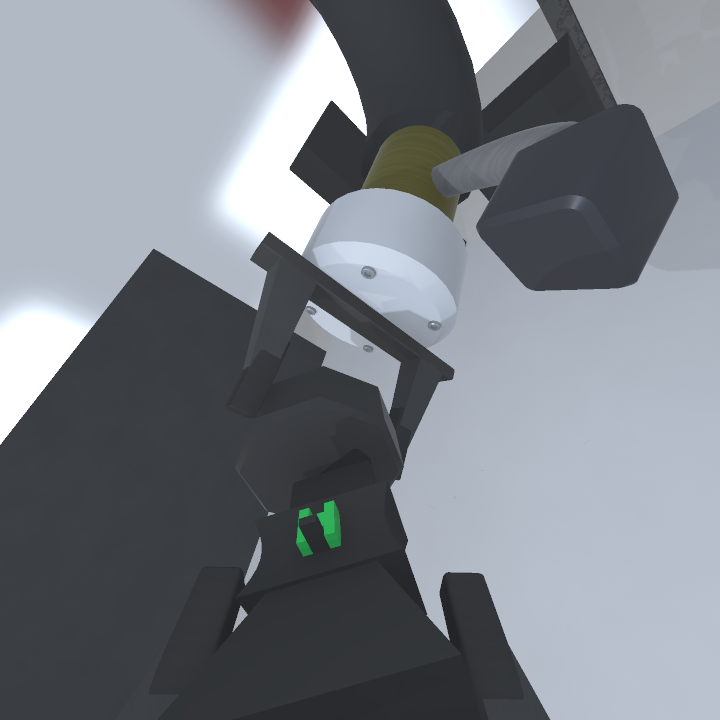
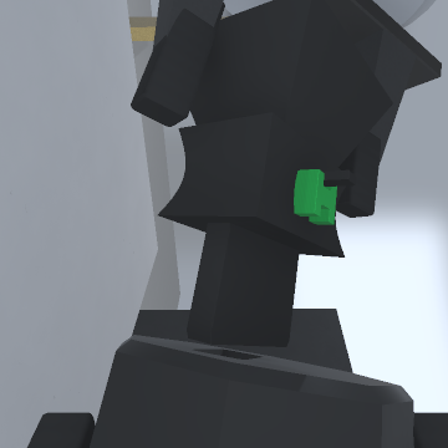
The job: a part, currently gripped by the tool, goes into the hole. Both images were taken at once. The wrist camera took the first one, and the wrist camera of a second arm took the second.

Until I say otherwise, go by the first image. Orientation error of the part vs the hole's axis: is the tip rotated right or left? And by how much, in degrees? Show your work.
Tip at (333, 477)
50 mm back along its center line: (340, 698)
If it were straight, that would be at (326, 707)
The difference has a component of 12.9 px right
At about 6.12 px/mm, that's 12.9 / 6.12 = 2.1 mm
Its back end leans asin(2.1 / 50) = 2° that way, so its tip points left
Answer: Left, 2 deg
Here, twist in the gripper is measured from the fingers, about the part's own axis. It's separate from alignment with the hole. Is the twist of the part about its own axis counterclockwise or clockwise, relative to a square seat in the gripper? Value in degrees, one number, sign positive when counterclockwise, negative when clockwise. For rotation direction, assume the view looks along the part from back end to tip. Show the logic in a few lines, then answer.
Across its tip, its midline runs from (297, 488) to (369, 466)
Square in the fingers, that would run from (295, 478) to (371, 475)
So it's rolled about 19° counterclockwise
Answer: 19
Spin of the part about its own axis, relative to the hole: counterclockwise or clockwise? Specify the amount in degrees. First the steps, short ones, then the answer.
Across its tip, its midline runs from (297, 488) to (369, 466)
Matched to the hole, that would run from (307, 498) to (361, 454)
So it's rolled about 26° clockwise
Answer: Clockwise, 26 deg
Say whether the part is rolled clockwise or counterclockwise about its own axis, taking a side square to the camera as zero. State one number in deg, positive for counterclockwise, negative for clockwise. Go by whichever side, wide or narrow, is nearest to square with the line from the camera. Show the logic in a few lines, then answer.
Across its tip, its midline runs from (297, 488) to (369, 466)
Square to the camera, that would run from (295, 479) to (371, 474)
So it's rolled about 17° counterclockwise
Answer: 17
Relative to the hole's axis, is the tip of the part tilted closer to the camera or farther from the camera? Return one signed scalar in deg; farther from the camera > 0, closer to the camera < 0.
3
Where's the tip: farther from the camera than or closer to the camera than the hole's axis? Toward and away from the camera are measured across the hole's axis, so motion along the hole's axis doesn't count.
Closer
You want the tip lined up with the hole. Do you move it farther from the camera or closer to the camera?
Farther
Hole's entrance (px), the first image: (333, 478)
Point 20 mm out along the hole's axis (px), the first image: (331, 538)
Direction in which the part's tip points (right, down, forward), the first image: [-0.10, -0.38, 0.92]
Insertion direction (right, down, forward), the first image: [-0.05, -0.43, 0.90]
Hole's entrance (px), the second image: (232, 353)
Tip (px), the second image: (242, 343)
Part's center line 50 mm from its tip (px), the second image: (279, 98)
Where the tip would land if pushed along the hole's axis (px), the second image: (240, 355)
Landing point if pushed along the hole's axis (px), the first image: (333, 472)
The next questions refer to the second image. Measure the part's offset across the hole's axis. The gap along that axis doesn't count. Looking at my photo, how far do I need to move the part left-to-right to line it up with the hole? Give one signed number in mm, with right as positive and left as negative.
-1.4 mm
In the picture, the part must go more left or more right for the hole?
More left
